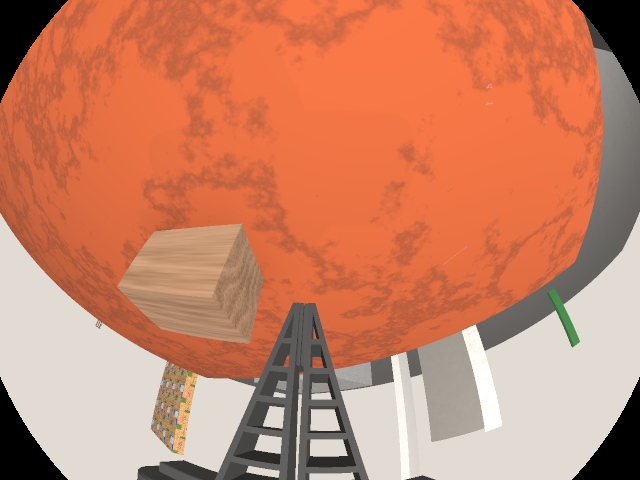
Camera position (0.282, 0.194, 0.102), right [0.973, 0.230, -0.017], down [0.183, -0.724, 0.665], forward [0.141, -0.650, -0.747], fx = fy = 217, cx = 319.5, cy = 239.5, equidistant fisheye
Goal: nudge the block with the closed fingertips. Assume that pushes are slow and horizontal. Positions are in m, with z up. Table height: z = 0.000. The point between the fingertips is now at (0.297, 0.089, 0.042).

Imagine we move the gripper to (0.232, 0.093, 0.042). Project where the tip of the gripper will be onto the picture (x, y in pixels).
(191, 283)

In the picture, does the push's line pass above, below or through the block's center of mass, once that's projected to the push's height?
Above it

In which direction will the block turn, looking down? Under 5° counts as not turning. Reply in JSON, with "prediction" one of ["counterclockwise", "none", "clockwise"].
{"prediction": "counterclockwise"}
